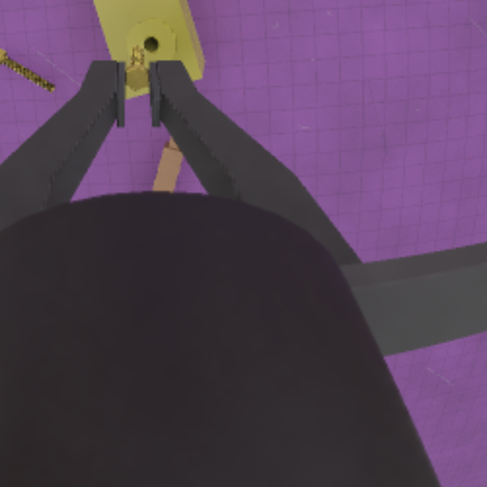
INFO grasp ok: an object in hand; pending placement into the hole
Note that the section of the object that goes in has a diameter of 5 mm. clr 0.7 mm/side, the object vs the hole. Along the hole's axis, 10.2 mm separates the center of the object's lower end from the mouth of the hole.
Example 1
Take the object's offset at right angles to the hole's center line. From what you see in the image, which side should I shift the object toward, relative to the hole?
The right
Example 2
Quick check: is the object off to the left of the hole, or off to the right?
It's off to the left.
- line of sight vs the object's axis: 14.3°
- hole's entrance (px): [150, 45]
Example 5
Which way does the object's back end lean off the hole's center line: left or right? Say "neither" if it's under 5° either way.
right
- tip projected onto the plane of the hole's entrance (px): [141, 47]
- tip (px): [137, 51]
